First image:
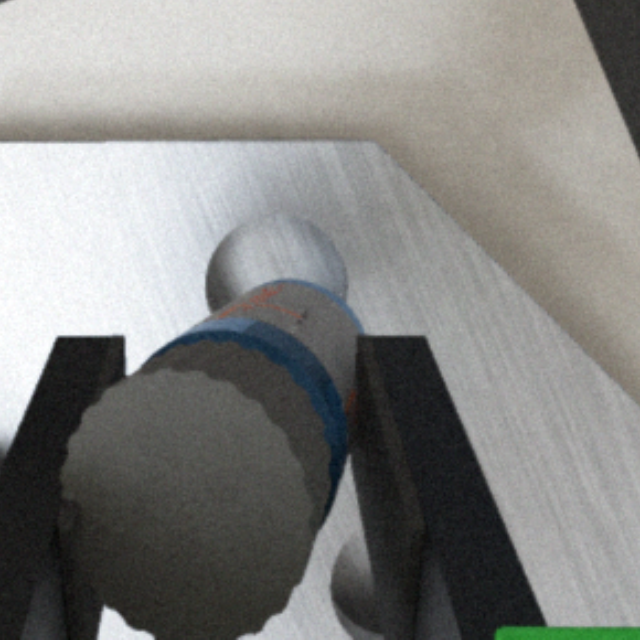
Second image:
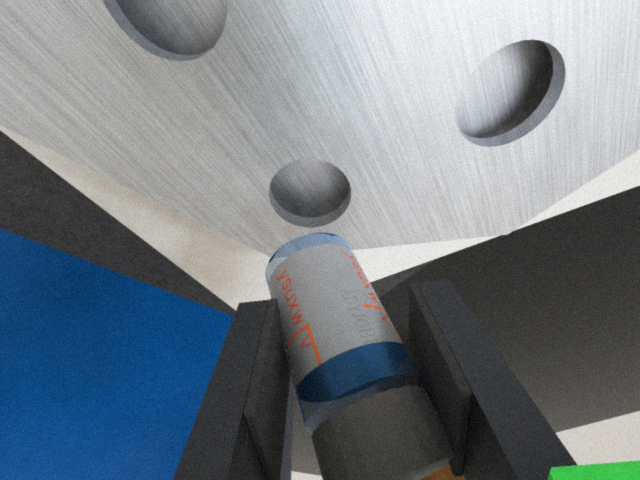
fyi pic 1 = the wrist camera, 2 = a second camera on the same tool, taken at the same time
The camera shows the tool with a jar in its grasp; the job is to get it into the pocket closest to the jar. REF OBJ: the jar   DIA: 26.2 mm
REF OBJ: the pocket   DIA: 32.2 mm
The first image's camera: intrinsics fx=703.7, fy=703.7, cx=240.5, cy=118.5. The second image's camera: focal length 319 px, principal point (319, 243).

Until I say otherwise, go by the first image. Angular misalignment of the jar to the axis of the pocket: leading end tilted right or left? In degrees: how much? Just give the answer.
17 deg right
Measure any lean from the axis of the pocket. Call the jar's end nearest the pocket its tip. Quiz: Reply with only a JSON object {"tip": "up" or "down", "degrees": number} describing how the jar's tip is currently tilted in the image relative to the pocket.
{"tip": "down", "degrees": 4}
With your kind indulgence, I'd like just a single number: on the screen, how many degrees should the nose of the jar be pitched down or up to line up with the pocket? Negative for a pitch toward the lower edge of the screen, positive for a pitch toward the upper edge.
+4°
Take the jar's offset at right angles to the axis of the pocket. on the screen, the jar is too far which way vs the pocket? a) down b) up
a
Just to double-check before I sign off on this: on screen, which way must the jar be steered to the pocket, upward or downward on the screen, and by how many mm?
Upward, 3.0 mm
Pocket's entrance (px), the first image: (276, 286)
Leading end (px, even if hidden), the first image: (294, 355)
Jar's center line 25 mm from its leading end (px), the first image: (259, 401)
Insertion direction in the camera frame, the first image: [-0.02, 0.01, 1.00]
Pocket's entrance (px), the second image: (310, 196)
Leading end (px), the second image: (307, 261)
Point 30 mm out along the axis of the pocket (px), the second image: (309, 249)
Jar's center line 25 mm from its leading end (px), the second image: (336, 334)
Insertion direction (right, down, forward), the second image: [-0.02, -0.69, 0.73]
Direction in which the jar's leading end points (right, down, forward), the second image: [-0.31, -0.68, 0.67]
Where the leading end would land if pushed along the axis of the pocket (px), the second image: (308, 189)
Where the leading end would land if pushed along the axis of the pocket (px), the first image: (277, 299)
